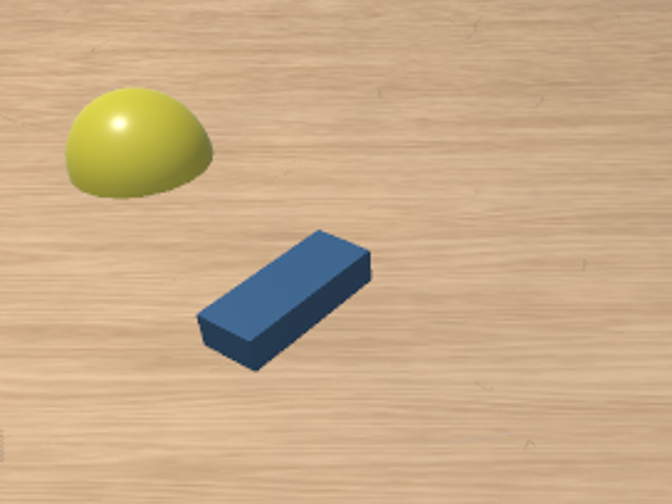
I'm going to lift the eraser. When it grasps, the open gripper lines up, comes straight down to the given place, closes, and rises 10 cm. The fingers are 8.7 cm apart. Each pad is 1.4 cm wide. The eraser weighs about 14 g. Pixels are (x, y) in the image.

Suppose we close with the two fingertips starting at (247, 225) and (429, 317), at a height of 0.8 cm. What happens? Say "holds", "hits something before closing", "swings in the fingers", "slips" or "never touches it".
holds
